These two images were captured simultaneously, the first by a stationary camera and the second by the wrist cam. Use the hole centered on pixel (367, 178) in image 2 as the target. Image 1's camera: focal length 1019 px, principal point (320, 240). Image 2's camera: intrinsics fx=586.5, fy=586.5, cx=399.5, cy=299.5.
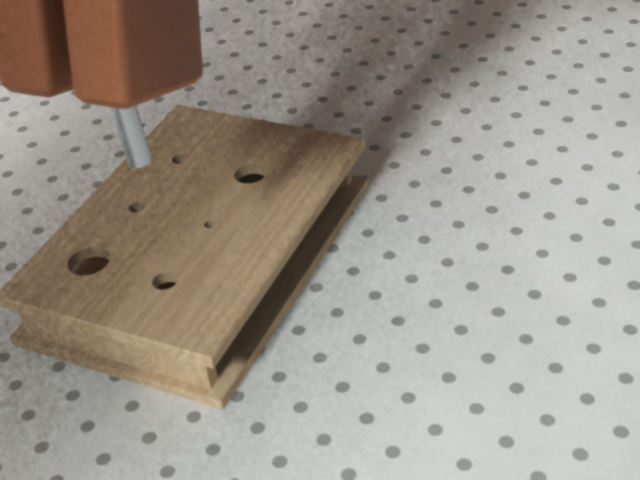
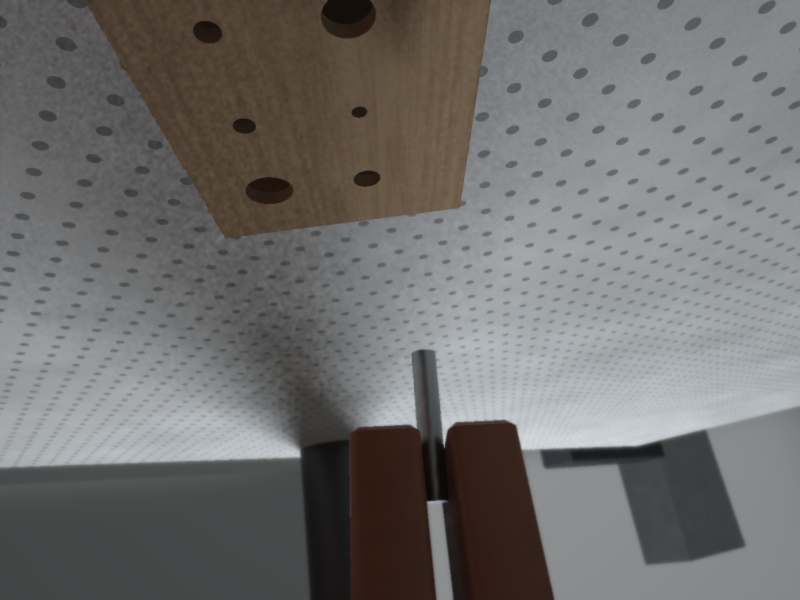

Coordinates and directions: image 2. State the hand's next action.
Tilt the gripped round peg's tail end 4° right and 2° away from the camera, pivoting on its tip. Move the gripped round peg 5.8 mm left and 5.7 mm towards the camera. Then slide it straight in.
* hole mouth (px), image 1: (165, 280)
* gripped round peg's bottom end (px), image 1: (139, 161)
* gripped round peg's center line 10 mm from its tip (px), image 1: (125, 114)
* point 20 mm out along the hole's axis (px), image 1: (146, 208)
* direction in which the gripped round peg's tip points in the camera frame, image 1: [0.15, 0.79, 0.59]
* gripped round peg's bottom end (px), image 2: (423, 353)
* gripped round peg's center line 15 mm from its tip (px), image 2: (429, 432)
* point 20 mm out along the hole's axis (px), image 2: (379, 265)
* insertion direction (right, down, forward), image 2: [-0.14, -0.91, 0.39]
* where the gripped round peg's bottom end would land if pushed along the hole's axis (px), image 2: (396, 189)
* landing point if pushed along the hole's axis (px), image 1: (176, 303)

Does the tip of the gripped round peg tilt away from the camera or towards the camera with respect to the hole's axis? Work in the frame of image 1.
towards

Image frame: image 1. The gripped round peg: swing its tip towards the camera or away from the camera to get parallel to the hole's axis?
away
